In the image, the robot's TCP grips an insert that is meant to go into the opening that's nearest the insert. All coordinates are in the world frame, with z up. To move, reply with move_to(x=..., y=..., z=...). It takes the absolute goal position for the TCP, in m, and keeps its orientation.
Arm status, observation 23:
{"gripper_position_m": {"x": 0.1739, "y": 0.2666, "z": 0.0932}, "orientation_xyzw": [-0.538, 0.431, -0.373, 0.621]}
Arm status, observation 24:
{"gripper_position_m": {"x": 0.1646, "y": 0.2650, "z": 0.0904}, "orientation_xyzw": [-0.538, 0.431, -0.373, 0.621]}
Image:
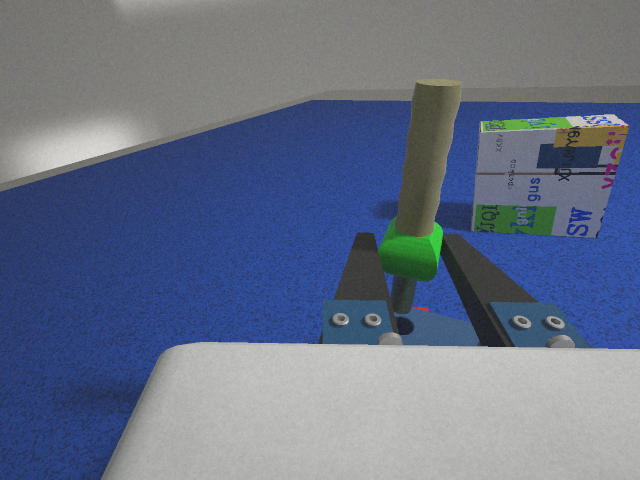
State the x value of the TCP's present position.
0.1646 m
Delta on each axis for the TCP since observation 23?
{"x": -0.0093, "y": -0.0016, "z": -0.0028}
